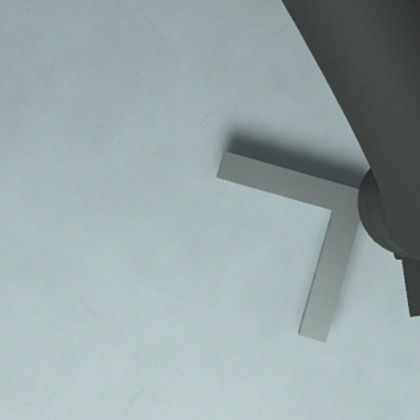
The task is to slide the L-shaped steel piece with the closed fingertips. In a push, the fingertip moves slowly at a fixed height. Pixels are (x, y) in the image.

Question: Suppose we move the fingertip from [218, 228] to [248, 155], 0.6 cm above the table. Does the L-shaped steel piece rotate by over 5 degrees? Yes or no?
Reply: Yes
